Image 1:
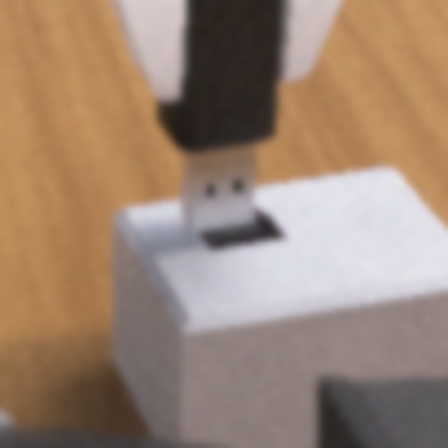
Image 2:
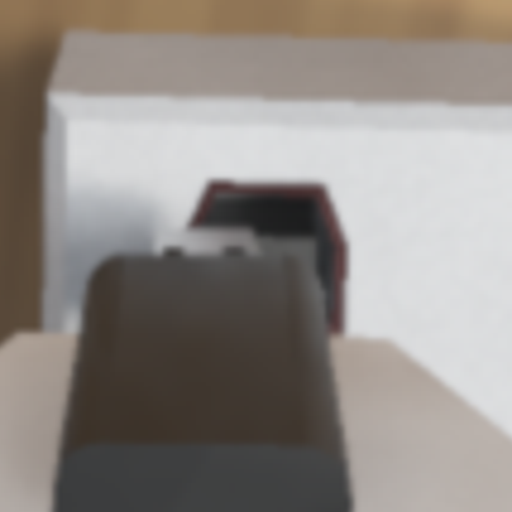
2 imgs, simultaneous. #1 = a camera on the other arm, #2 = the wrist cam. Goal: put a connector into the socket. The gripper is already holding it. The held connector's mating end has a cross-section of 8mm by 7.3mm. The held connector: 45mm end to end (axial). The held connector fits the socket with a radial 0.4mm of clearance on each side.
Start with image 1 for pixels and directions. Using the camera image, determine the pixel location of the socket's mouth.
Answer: x=236, y=226

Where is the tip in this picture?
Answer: x=212, y=214

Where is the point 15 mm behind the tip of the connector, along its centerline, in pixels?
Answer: x=216, y=107

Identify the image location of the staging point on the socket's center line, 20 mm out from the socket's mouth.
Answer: x=242, y=84

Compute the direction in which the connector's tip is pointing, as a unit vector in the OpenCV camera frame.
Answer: [0.05, 0.84, 0.54]

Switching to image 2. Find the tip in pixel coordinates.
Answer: x=203, y=287

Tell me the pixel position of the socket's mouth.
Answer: x=263, y=258

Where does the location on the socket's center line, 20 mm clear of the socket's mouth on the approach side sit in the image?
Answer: x=271, y=351

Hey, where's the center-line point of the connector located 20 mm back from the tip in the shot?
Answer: x=202, y=386

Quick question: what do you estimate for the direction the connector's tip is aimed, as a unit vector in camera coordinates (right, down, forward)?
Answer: [0.06, -0.24, 0.97]

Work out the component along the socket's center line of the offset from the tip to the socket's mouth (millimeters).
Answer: 3.0

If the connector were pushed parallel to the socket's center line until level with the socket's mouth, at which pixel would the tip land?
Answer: x=203, y=274

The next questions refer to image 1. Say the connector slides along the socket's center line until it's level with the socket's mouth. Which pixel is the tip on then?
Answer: x=211, y=235

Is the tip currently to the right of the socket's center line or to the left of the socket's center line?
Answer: left

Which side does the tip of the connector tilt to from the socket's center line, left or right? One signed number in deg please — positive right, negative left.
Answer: 0.0

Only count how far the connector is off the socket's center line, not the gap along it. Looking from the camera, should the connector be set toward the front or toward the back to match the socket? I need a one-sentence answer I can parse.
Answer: It should be set toward the back.

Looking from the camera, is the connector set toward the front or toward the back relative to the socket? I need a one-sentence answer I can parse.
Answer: It is set toward the front.

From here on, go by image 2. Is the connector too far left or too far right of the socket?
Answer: left
